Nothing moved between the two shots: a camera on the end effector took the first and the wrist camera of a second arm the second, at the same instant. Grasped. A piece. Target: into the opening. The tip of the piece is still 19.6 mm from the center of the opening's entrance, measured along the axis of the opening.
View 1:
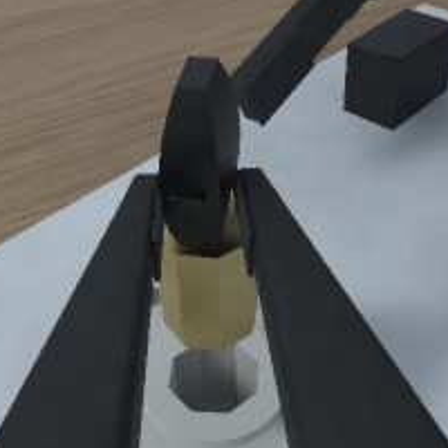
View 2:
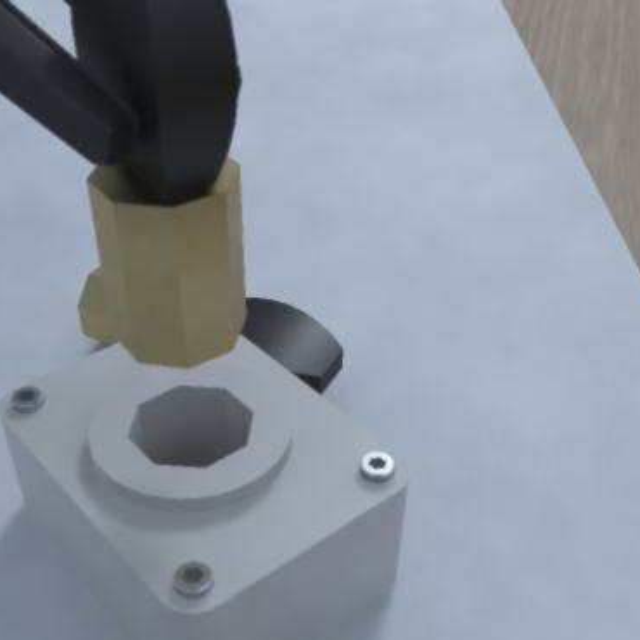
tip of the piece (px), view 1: (211, 316)
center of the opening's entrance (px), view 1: (214, 374)
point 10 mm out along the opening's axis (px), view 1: (212, 345)
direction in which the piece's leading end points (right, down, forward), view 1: [0.05, 0.83, 0.56]
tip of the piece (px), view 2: (180, 330)
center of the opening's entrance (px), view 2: (191, 424)
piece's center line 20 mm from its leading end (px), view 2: (168, 214)
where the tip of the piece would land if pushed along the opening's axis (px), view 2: (189, 424)
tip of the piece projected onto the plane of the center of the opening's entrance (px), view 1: (214, 375)

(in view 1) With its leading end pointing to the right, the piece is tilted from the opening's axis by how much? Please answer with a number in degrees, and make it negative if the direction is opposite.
0

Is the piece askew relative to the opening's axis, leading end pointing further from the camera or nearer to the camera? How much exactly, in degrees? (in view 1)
0°

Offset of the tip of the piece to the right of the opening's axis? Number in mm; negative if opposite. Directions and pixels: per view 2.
-0.3
